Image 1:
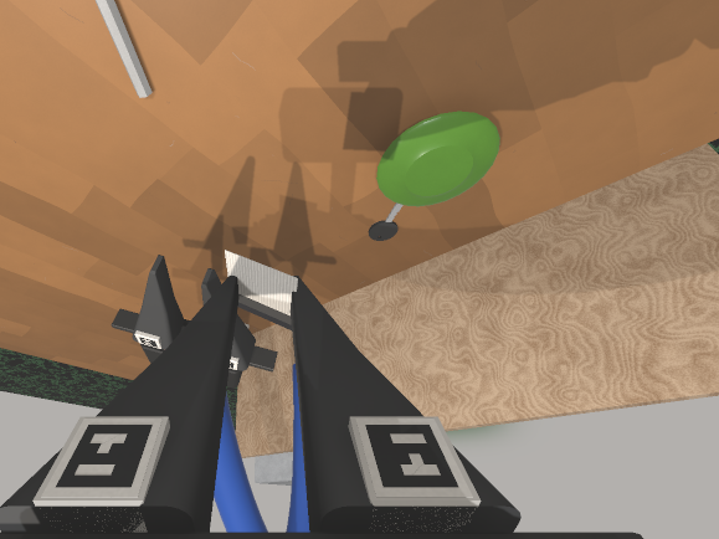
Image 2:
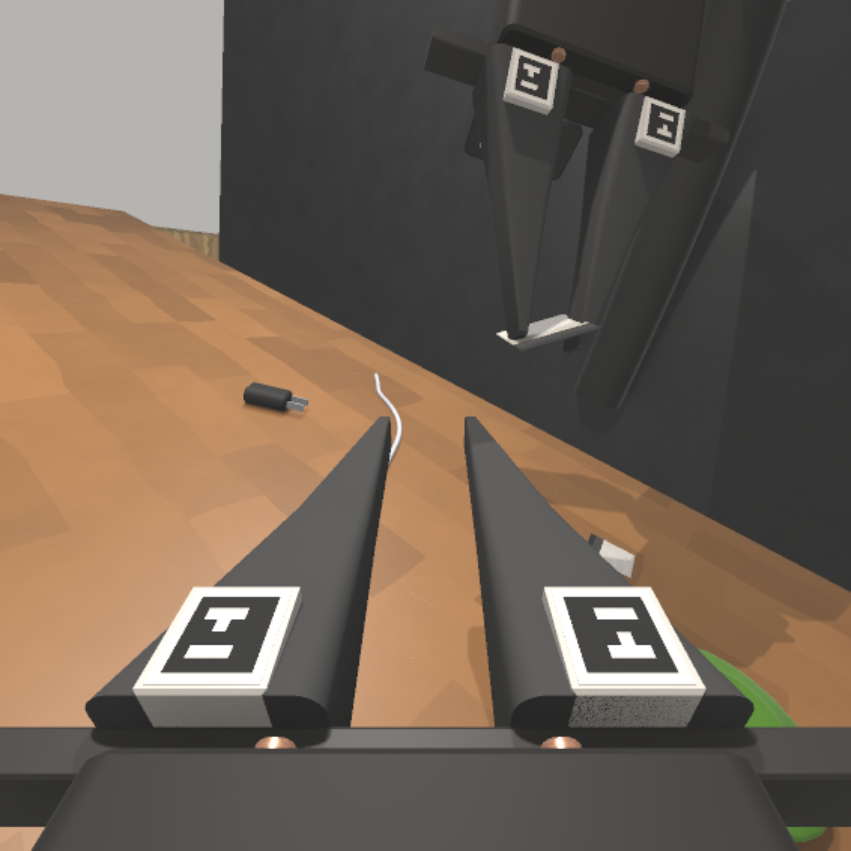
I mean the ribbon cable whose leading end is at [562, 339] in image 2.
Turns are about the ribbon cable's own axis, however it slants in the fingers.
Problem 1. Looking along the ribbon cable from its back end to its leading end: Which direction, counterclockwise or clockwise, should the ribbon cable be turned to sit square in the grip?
counterclockwise
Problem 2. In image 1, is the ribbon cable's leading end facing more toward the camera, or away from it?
away
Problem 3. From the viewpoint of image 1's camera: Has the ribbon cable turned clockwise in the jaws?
yes
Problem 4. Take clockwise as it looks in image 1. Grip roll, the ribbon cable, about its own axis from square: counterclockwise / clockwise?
clockwise
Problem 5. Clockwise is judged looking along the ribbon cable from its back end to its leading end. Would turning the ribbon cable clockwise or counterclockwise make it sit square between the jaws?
counterclockwise
